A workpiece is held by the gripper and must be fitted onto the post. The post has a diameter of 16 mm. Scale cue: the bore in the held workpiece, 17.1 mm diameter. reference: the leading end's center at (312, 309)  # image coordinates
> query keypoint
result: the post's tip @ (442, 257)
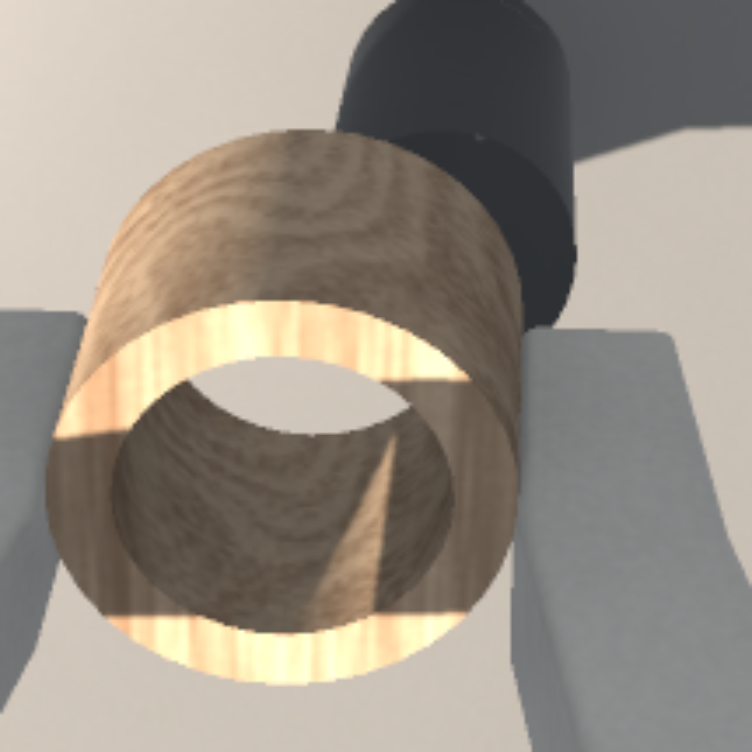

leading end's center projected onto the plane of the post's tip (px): (326, 245)
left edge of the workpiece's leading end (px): (100, 284)
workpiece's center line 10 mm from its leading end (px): (295, 418)

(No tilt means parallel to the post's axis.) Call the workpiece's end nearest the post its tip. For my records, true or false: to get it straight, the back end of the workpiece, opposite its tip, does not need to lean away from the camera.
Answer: True

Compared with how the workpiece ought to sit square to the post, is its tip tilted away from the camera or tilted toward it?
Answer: Toward it
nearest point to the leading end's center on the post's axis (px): (436, 321)
